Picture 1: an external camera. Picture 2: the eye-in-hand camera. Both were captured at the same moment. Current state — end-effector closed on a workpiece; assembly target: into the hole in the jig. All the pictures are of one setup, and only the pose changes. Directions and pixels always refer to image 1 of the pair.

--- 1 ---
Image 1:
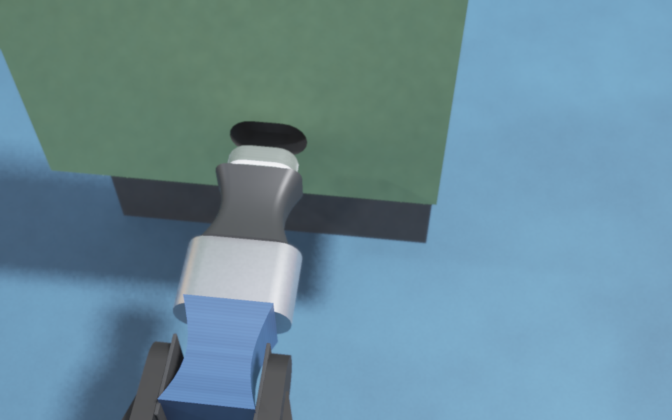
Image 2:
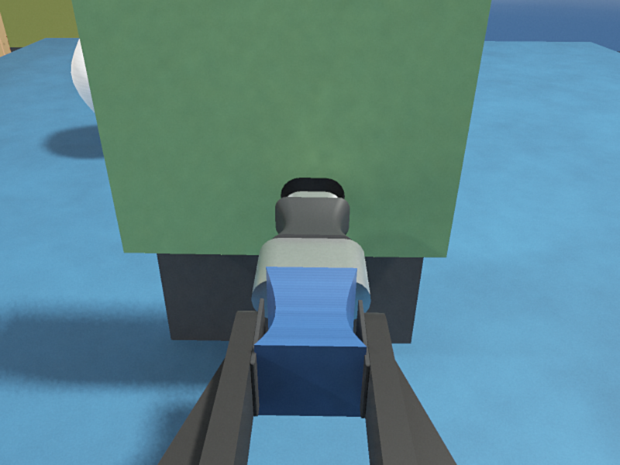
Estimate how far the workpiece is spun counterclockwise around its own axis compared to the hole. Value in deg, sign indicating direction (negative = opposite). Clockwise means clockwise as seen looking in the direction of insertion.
0
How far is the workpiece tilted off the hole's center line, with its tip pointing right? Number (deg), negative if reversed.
0
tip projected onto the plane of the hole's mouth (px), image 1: [268, 138]

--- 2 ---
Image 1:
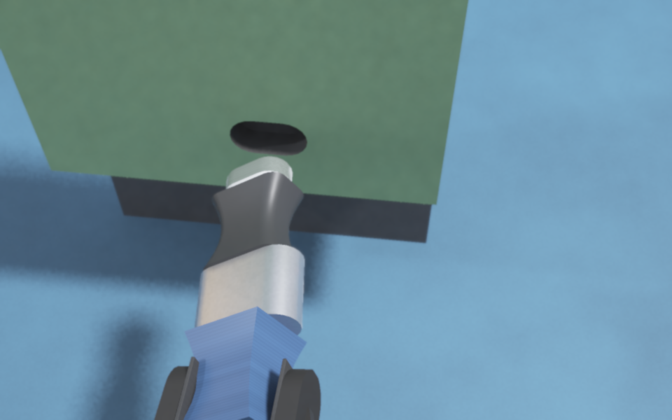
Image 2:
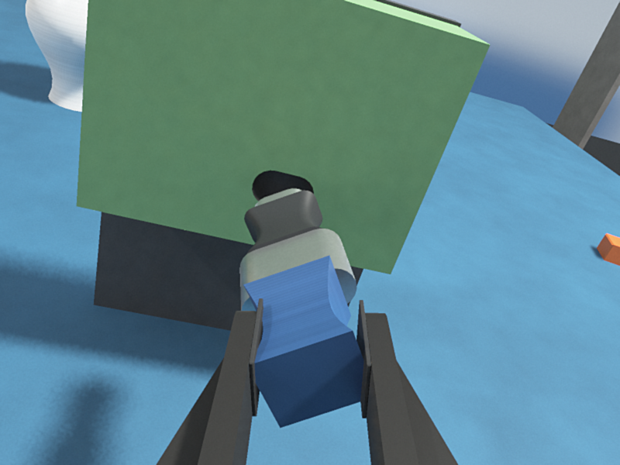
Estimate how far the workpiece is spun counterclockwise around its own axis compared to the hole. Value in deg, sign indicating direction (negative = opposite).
33
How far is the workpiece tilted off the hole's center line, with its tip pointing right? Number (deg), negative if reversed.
-5
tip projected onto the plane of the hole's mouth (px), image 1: [266, 137]

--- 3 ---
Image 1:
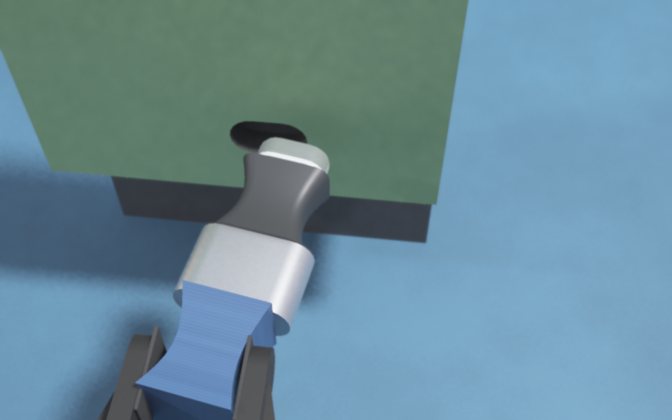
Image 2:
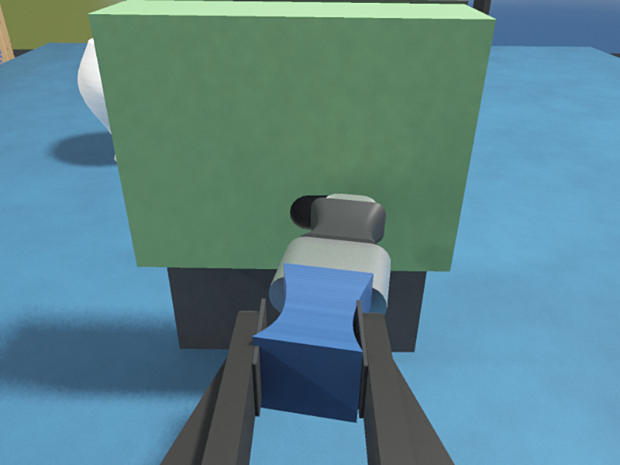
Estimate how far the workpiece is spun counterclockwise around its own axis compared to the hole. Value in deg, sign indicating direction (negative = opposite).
0
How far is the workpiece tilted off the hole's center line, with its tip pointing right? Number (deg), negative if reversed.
10
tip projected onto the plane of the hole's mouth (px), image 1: [301, 124]

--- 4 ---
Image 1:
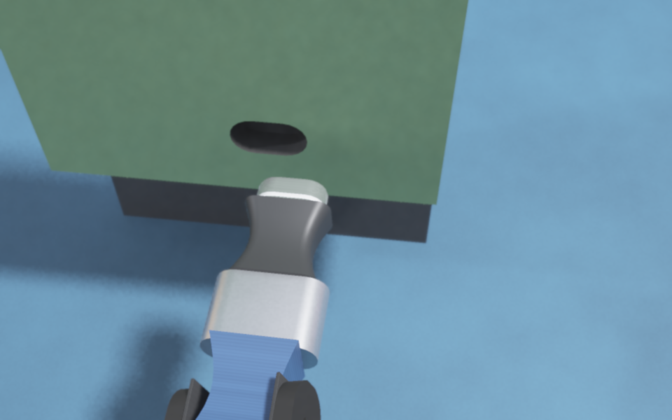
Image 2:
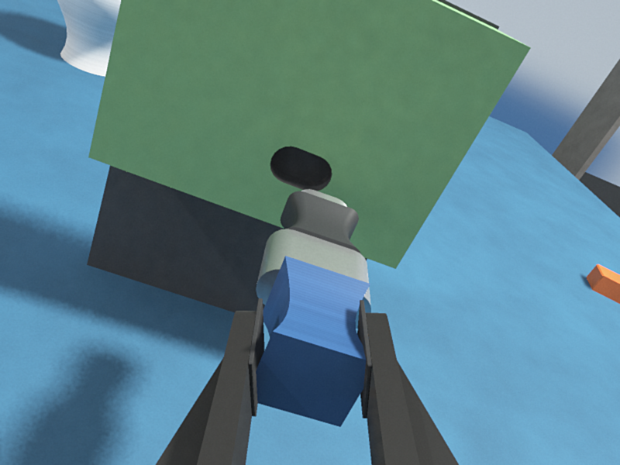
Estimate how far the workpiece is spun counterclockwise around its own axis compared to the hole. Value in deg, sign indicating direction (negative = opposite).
3
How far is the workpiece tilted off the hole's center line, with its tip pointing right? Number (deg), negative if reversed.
2
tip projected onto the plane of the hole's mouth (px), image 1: [300, 151]

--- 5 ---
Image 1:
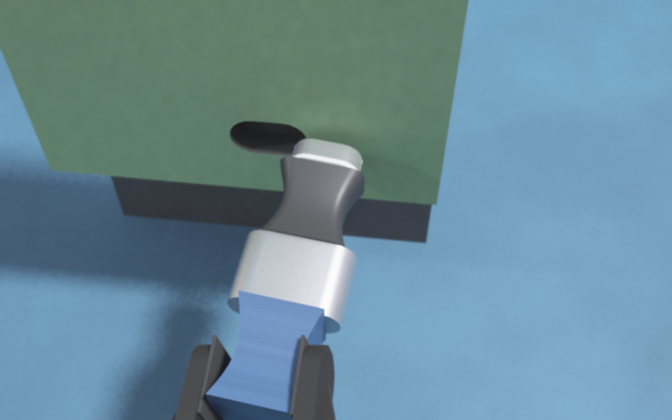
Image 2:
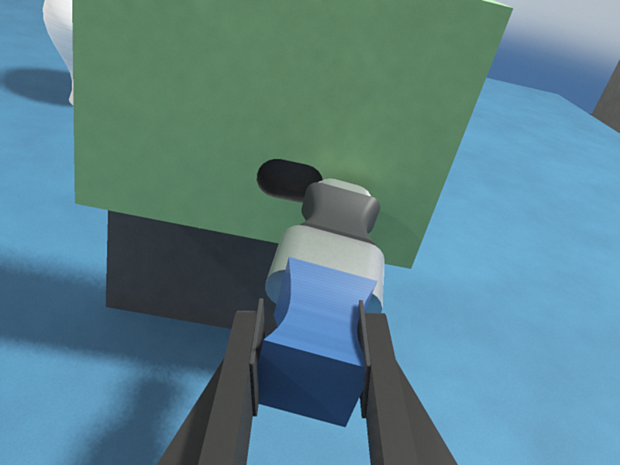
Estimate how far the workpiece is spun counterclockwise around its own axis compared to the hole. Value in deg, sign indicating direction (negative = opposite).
-1
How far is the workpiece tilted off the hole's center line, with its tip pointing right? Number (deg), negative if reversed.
6
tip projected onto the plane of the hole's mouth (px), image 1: [330, 143]

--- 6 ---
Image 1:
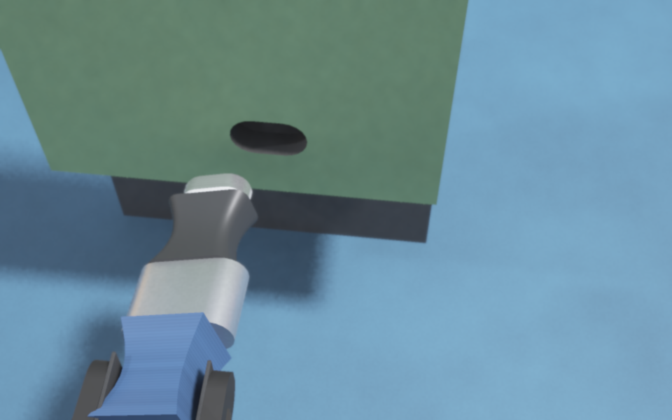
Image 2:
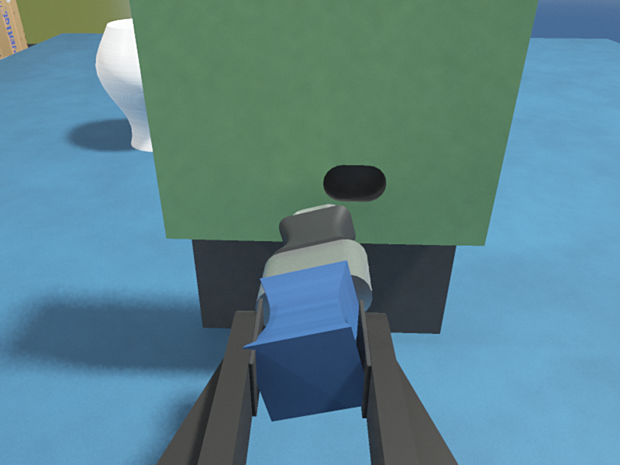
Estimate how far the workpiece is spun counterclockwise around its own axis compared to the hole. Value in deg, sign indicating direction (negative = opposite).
15
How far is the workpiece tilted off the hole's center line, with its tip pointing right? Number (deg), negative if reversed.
2
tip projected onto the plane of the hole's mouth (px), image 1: [227, 153]
